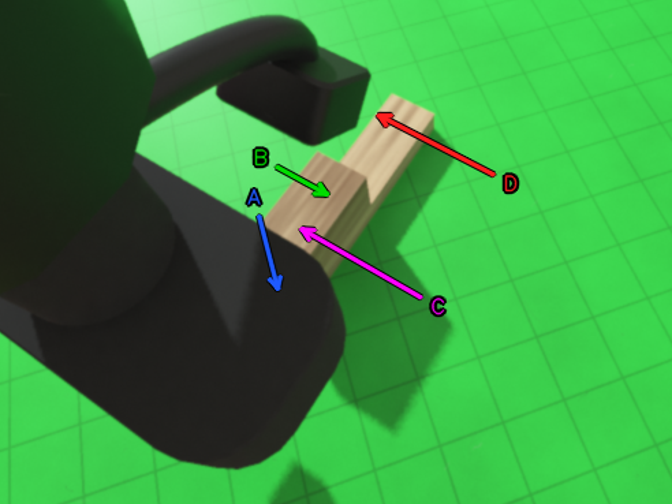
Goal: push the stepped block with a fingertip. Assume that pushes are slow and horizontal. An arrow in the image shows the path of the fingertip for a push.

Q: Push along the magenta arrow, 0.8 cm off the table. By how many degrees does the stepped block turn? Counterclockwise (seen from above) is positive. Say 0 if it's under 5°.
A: -33
